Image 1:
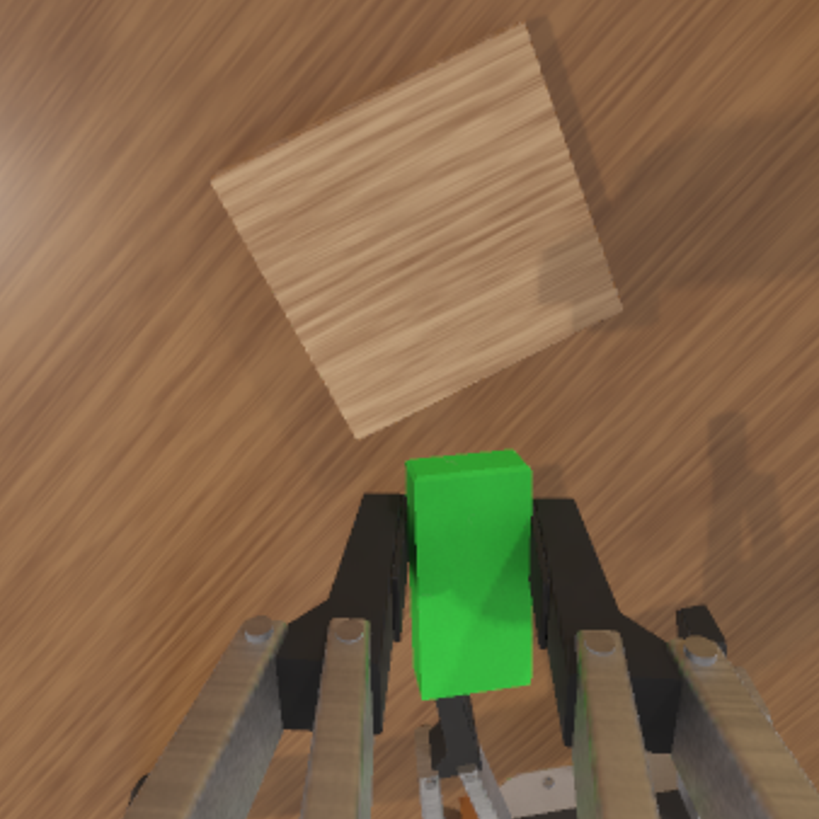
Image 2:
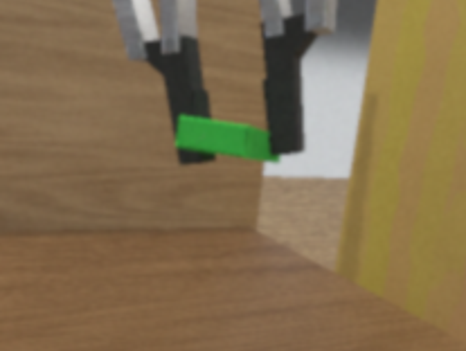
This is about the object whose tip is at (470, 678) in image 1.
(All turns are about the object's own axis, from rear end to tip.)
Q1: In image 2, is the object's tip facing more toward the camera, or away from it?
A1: toward

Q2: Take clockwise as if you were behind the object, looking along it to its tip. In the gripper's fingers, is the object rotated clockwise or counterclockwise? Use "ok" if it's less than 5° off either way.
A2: counterclockwise
